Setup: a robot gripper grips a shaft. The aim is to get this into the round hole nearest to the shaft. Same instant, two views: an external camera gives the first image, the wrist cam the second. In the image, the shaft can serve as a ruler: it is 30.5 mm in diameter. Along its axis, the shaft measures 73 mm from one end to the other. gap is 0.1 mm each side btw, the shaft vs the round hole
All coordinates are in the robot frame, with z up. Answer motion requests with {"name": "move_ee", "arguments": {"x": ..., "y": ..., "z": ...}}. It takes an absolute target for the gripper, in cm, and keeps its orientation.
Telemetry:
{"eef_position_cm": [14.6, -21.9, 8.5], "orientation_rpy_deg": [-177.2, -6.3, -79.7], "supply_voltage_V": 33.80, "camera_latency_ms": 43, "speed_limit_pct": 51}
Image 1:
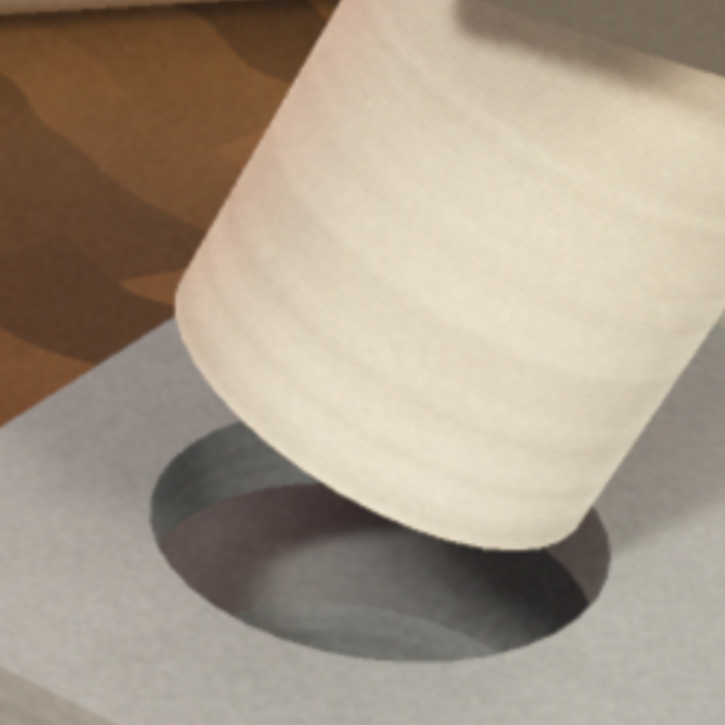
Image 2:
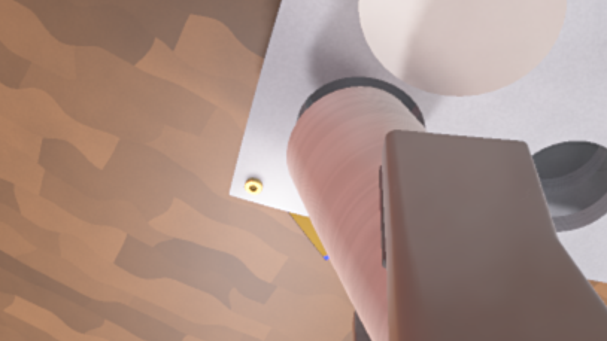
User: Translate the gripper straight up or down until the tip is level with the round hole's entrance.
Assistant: {"name": "move_ee", "arguments": {"x": 14.6, "y": -21.9, "z": 7.6}}
